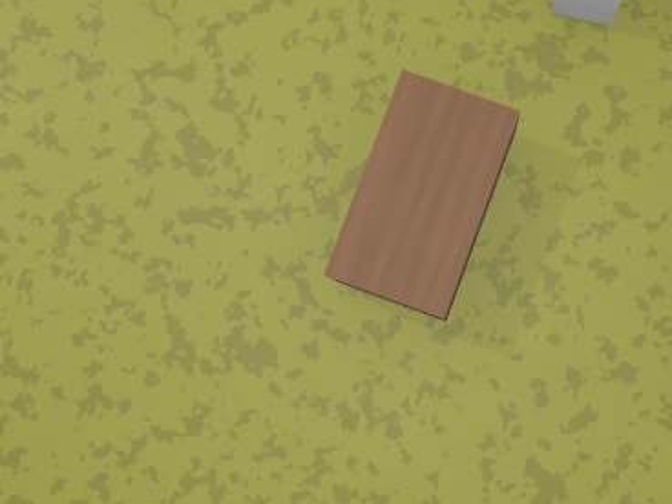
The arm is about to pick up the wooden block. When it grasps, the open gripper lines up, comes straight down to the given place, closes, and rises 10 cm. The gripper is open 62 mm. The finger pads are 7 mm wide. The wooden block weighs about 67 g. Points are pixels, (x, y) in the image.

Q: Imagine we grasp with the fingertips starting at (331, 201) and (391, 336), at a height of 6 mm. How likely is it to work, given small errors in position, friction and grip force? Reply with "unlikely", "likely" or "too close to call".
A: unlikely
